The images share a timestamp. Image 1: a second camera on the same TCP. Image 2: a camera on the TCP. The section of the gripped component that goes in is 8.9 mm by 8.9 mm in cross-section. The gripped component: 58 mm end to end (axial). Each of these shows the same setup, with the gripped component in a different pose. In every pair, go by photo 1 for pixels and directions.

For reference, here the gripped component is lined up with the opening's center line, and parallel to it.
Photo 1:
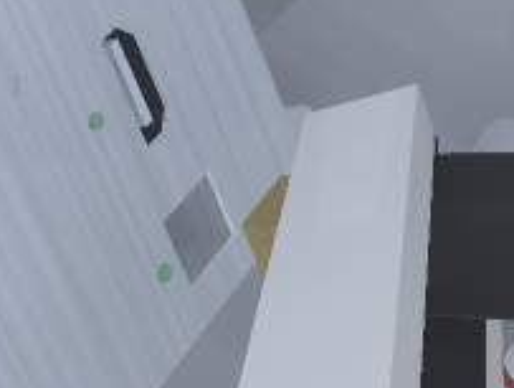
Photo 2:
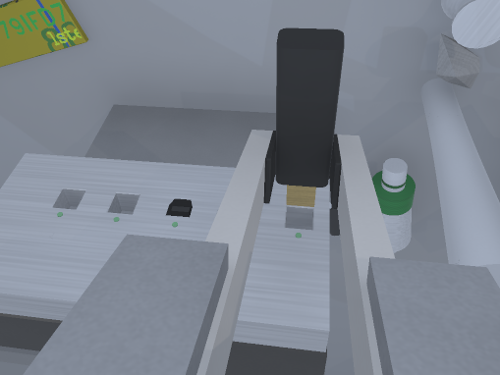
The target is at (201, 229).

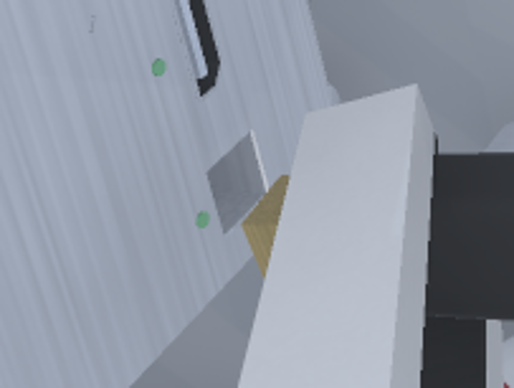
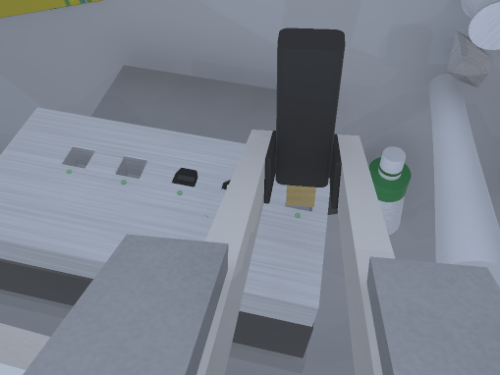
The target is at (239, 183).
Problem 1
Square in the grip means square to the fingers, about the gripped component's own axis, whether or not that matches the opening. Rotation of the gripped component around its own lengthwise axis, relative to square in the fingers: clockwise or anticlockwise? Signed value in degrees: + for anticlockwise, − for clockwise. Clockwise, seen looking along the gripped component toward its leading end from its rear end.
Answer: 0
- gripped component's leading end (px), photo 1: (272, 229)

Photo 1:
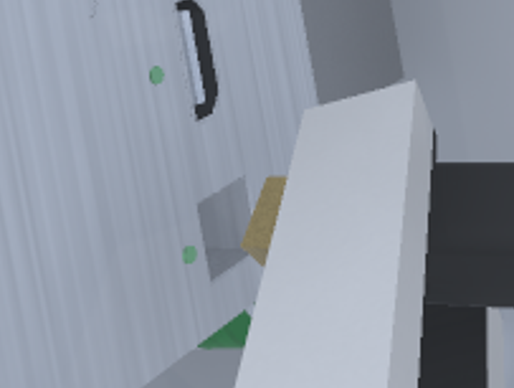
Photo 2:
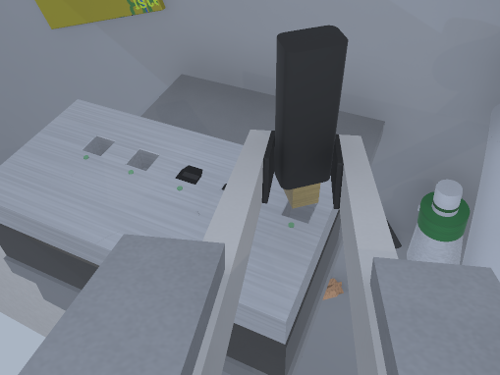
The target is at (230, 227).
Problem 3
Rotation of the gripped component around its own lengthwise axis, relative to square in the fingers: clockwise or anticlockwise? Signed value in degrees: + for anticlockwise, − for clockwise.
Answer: 23
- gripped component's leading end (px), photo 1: (272, 229)

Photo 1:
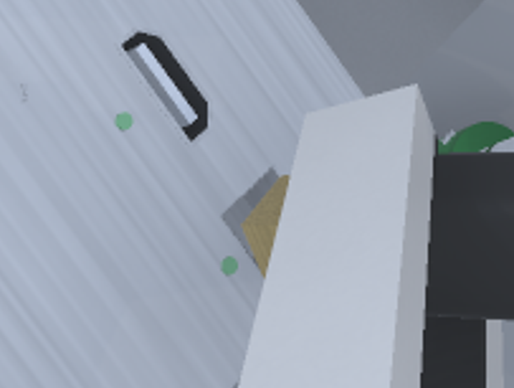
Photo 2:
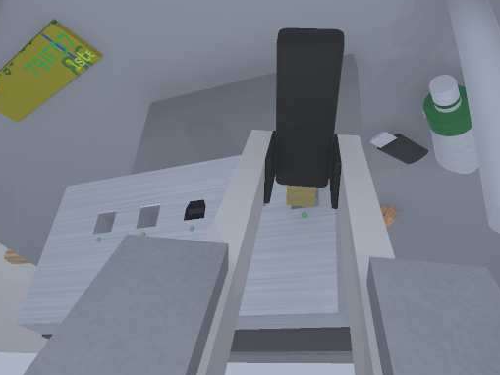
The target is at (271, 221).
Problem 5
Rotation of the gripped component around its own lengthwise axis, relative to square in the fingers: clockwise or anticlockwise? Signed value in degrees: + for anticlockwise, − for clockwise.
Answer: 0
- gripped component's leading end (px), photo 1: (272, 230)
